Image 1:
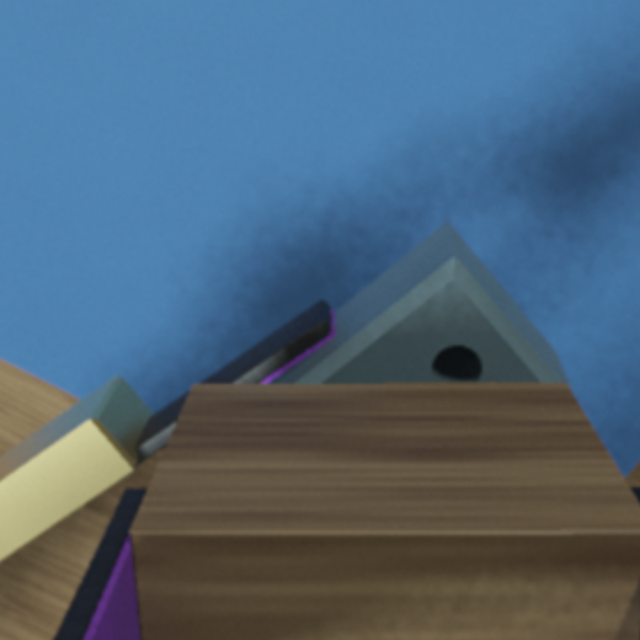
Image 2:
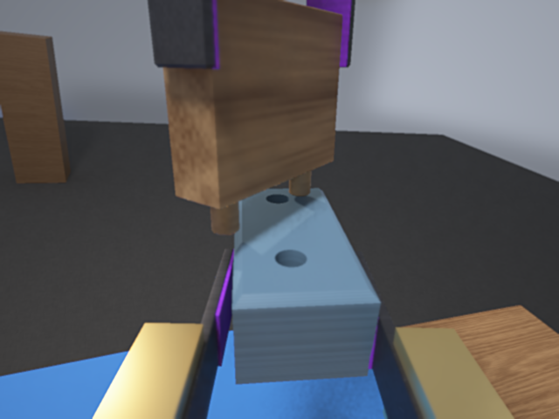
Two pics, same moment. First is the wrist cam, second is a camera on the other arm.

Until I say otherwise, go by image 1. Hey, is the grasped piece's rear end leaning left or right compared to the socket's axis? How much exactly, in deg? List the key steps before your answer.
Leading end at [377, 402]
50 mm back along its center line: [387, 540]
If it were straight, that would be at [371, 555]
The difference has a component of 15.4 px right
At about 7.39 px/mm, that's 15.4 / 7.39 = 2.1 mm
Its rear end leans asin(2.1 / 50) = 2° that way, so its leading end points left
Answer: right, 2 deg
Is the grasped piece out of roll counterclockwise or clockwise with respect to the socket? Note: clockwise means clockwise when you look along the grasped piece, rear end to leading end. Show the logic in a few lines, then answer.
Across its leading end, its midline runs from [241, 403] to [513, 402]
Matched to the socket, that would run from [276, 482] to [484, 317]
So it's rolled about 41° clockwise
Answer: clockwise
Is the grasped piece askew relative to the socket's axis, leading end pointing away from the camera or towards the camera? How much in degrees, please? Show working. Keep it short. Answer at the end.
Leading end at [377, 402]
50 mm back along its center line: [387, 540]
If it were straight, that would be at [371, 555]
The difference has a component of 15.5 px towards the camera
At about 6.26 px/mm, that's 15.5 / 6.26 = 2.5 mm
Its rear end leans asin(2.5 / 50) = 3° that way, so its leading end points away from the camera
Answer: away, 3 deg
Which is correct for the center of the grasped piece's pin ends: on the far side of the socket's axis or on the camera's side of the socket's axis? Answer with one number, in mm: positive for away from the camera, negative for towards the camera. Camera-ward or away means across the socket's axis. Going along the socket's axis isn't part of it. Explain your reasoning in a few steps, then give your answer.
Image 1: leading end at [377, 402], socket at [369, 434]
Image 2: leading end at [267, 209], socket at [283, 223]
Let g be the gap along the axis, d the offset away from image 1's camera, and s the offset to the right in image 1
s ≈ 1.1 mm
In image 1 it looks -5.8 mm out along the axis: 0.45 g + 0.9 d - 0.01 s = -5.8
In image 2 it looks 4.8 mm out along the axis: 0.89 g - 0.27 d + 0.38 s = 4.8
Solving: g = 2.6 mm, d = -7.7 mm
Answer: -7.7
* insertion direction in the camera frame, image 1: [0.05, -0.40, 0.91]
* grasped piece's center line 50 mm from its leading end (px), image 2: [266, 52]
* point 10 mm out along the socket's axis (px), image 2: [284, 196]
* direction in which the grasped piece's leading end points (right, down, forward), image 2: [-0.01, 0.93, 0.37]
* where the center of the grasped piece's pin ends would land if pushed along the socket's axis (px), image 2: [267, 216]
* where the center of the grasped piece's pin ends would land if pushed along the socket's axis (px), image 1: [377, 397]
